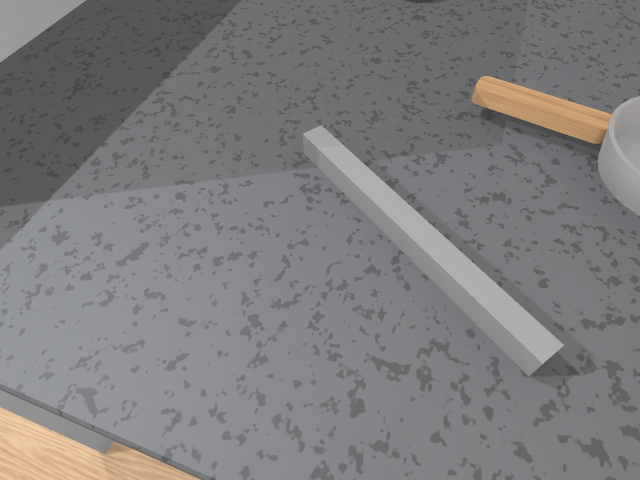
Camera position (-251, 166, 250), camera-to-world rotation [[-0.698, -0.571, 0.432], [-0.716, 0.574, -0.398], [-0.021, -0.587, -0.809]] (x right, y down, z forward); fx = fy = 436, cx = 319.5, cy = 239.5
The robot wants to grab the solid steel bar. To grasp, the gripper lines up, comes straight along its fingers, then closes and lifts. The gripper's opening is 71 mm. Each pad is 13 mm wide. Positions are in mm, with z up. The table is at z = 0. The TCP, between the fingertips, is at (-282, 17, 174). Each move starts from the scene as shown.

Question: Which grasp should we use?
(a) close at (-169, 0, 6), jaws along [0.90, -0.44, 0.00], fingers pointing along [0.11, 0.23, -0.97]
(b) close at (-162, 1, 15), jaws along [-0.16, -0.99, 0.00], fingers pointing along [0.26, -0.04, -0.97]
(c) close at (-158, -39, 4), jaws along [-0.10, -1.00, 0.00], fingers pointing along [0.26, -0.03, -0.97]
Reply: (b)

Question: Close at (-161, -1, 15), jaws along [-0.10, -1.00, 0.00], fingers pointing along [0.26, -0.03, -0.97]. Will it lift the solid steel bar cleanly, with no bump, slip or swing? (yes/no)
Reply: yes

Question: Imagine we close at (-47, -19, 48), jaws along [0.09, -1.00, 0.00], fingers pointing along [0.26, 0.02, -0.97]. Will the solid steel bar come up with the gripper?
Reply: No

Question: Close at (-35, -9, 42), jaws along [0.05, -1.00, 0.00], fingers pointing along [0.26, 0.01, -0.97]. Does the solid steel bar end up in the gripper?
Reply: No.

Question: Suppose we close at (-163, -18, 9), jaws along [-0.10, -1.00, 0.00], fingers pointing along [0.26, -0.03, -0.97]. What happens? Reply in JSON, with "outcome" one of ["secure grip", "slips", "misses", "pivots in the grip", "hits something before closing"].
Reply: {"outcome": "secure grip"}

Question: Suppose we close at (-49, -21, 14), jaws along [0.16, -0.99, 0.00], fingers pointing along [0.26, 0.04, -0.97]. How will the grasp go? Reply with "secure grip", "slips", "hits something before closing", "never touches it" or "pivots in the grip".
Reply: pivots in the grip

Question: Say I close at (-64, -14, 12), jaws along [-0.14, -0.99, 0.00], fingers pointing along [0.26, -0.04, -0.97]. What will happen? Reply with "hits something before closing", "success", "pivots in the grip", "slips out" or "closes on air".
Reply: pivots in the grip
